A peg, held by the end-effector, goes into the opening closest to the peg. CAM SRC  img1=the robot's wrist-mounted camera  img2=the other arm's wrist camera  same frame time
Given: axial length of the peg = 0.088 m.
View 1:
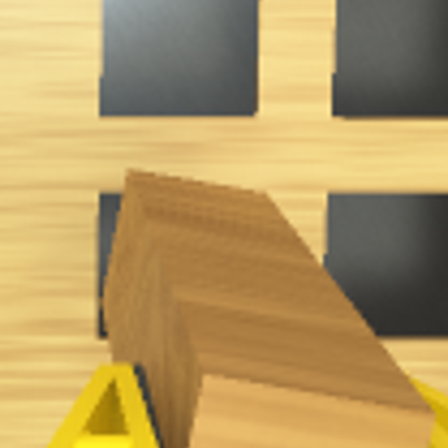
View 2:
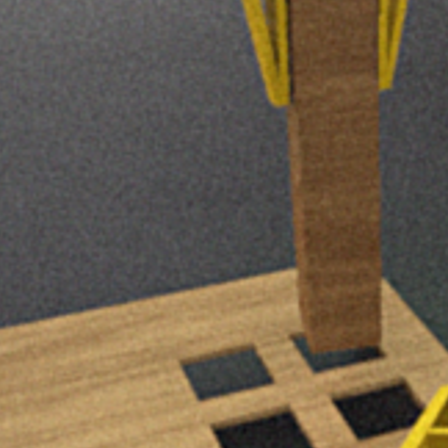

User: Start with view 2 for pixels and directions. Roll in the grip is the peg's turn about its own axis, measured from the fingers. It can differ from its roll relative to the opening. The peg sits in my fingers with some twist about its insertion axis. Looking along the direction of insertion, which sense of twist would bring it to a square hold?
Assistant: Counterclockwise

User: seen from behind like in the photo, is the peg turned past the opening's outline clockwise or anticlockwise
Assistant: clockwise

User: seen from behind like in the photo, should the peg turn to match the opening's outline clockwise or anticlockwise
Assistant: anticlockwise

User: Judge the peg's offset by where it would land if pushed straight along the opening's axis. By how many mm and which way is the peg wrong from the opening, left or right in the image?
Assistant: 0.9 mm right

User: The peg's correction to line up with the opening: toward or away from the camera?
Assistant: Away

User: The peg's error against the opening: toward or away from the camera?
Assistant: Toward

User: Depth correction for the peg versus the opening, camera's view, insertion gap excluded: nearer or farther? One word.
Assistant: farther
